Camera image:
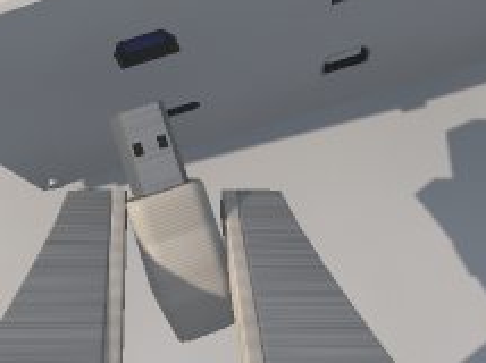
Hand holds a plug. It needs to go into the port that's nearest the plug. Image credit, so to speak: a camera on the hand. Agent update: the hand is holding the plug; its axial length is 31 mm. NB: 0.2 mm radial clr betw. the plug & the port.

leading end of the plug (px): (135, 108)
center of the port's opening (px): (145, 48)
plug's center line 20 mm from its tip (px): (179, 246)
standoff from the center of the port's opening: 8.9 mm
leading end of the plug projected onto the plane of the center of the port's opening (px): (122, 55)

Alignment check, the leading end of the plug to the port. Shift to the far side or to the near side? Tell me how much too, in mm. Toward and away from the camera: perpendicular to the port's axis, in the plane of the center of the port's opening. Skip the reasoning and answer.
0.3 mm to the near side

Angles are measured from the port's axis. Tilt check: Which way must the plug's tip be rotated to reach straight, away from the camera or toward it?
The tip must be rotated 18° away from the camera.

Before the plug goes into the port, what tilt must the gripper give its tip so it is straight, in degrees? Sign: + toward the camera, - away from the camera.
-18°
